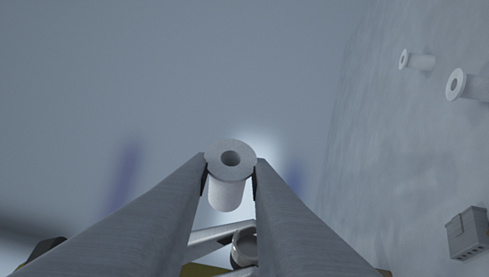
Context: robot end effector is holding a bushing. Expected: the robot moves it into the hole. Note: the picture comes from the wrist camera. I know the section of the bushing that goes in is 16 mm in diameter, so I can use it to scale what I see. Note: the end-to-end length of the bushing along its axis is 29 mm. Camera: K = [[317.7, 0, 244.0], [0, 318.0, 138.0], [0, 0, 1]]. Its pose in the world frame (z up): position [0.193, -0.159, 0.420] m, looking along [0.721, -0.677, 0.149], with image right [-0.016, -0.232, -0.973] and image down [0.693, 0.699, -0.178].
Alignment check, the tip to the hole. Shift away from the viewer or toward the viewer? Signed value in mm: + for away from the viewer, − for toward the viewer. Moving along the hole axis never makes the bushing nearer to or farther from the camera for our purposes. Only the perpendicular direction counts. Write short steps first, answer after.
Tip at (225, 197), hole at (251, 241)
Gap along the axis ≈ 28.4 mm
Pushed straight in, it lands at (222, 225)
Its miss has a component of 9.5 px away from the viewer
Scale that way ≈ 1.77 px/mm
Offset = 9.5 / 1.77 = 5.4 mm
Answer: -5.4
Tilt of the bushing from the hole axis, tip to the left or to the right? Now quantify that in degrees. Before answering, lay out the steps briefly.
Tip at (225, 197)
20 mm back along its center line: (228, 171)
If it were straight, that would be at (227, 171)
The difference has a component of 1.1 px to the right
At about 2.36 px/mm, that's 1.1 / 2.36 = 0.5 mm
Its back end leans asin(0.5 / 20) = 1° that way, so its tip points to the left
Answer: 1 degree left
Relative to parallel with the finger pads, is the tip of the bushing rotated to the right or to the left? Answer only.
left
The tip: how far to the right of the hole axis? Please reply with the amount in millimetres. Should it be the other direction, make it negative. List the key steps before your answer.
Tip at (225, 197), hole at (251, 241)
Gap along the axis ≈ 28.4 mm
Pushed straight in, it lands at (222, 225)
Its miss has a component of 31.9 px to the left
Scale that way ≈ 1.9 px/mm
Offset = 31.9 / 1.9 = 16.8 mm
Answer: -16.8
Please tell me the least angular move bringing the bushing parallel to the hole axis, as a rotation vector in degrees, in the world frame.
[0, 1, 0]
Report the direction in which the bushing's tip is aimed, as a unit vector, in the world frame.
[0.99, 0.00, 0.11]
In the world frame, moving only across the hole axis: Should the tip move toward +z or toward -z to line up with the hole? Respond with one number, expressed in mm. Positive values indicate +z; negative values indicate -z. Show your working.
Move to the right ≈ 16.8 mm, along [0.09, -0.08, -0.99]
Move away from the viewer ≈ -5.4 mm, along [-0.01, -1.00, 0.08]
z: 16.8 × -0.99 + -5.4 × 0.08 = -17.1 mm
Answer: -17.1
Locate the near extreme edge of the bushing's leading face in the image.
(221, 212)
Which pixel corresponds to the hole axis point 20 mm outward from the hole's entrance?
(256, 222)
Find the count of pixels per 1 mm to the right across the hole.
1.9
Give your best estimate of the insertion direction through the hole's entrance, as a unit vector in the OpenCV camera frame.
[-0.10, 0.68, 0.73]
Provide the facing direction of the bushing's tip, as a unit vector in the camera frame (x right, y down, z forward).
[-0.12, 0.67, 0.73]
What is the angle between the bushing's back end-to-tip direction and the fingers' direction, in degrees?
58
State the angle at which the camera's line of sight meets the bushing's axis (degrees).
32
